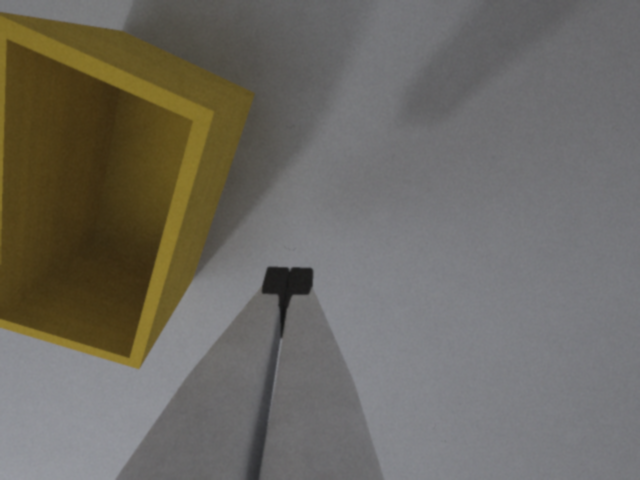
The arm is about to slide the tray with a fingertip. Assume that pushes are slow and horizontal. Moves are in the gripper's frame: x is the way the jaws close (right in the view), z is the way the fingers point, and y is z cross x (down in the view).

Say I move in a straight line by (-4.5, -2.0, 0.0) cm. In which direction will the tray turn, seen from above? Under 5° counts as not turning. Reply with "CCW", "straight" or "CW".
straight

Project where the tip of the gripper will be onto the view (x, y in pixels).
(149, 227)

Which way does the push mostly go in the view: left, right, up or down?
left

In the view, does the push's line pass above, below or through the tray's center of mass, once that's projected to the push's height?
Through it

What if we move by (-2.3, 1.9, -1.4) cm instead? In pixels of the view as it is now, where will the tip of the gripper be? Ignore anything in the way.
(219, 349)

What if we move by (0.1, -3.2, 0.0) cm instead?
(291, 192)
